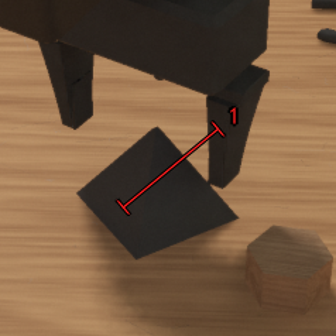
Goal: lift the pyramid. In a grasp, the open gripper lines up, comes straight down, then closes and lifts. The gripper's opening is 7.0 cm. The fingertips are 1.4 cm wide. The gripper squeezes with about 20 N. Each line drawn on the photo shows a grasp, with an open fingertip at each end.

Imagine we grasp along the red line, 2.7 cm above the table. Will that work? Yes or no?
No
